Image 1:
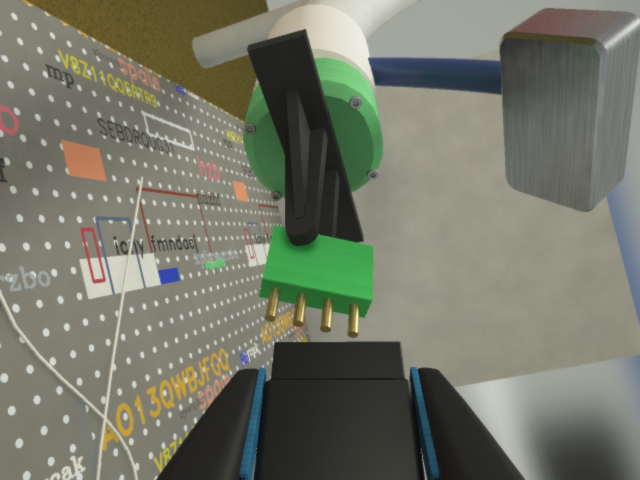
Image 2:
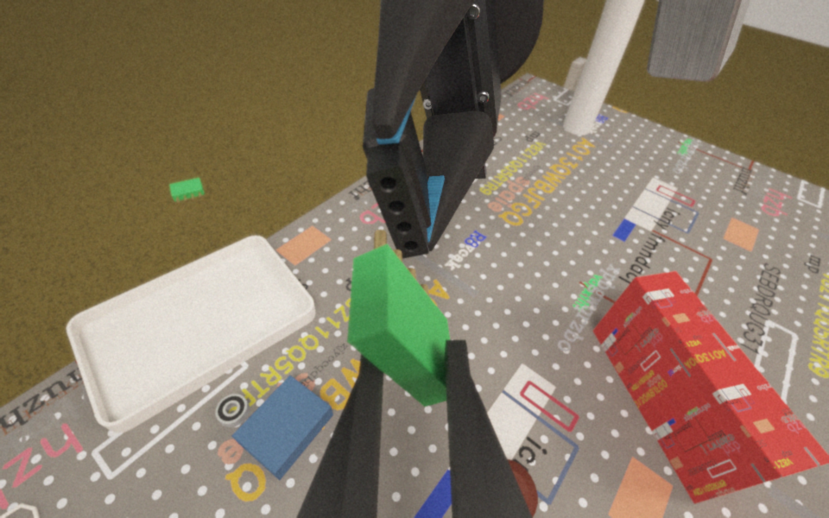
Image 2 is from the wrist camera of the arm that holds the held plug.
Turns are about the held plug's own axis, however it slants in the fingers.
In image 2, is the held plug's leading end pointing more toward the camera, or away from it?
Away
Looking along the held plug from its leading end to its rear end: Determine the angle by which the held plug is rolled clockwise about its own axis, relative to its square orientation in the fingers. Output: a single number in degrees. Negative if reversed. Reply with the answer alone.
28
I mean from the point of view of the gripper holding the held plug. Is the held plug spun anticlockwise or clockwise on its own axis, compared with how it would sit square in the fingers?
Anticlockwise
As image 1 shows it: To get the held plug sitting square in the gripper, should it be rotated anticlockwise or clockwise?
Anticlockwise
